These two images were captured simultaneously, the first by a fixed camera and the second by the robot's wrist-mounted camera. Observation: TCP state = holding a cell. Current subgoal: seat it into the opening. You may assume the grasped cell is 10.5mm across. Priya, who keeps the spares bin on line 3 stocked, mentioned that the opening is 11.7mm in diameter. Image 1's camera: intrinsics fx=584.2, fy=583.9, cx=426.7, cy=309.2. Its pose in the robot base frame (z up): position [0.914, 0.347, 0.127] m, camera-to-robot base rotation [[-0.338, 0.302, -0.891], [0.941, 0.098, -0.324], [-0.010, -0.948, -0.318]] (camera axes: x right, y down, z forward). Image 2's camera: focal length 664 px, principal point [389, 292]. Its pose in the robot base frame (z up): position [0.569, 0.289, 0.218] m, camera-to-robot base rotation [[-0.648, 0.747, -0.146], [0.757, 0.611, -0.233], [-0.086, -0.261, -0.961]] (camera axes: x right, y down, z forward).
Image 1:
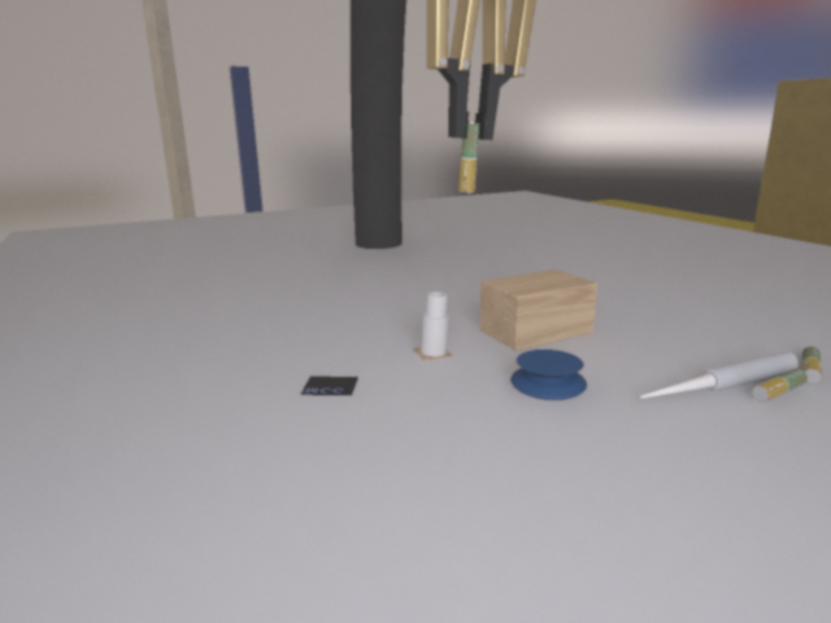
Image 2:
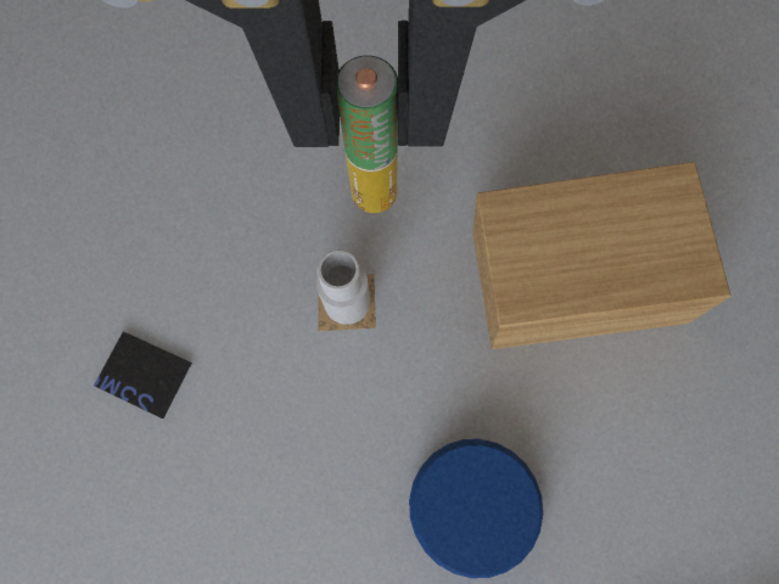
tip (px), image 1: [466, 191]
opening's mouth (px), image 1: [437, 294]
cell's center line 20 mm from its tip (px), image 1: [468, 161]
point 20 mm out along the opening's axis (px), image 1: [439, 266]
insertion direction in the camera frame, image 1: [-0.06, 0.96, 0.29]
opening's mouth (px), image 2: [338, 269]
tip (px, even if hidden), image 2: [374, 192]
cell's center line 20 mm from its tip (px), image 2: [371, 150]
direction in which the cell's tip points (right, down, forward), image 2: [0.01, 0.28, 0.96]
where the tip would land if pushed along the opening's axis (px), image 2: [380, 281]
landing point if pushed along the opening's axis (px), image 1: [458, 295]
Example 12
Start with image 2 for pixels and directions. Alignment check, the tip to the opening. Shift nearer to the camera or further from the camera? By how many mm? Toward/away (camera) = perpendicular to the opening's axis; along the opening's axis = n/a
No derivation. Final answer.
6.5 mm further
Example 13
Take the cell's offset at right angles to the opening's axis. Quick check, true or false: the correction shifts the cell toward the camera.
False
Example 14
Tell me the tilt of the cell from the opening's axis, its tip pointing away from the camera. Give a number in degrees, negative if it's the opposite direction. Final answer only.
-1
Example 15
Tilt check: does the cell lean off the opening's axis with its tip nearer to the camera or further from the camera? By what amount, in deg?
1 degree nearer
